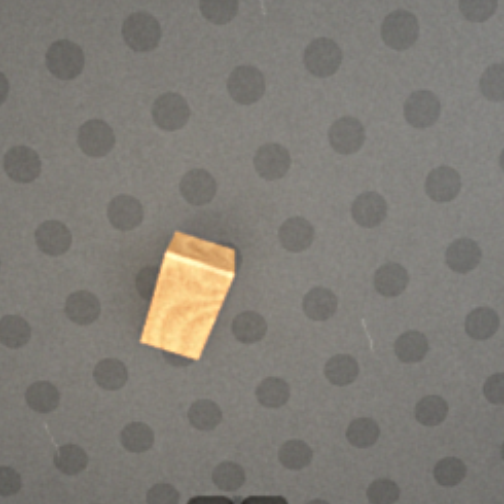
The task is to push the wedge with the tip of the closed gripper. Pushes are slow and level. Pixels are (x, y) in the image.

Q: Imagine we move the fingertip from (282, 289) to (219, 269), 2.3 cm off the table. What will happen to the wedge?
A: It slides, and turns counterclockwise by about 25° (seen from above).
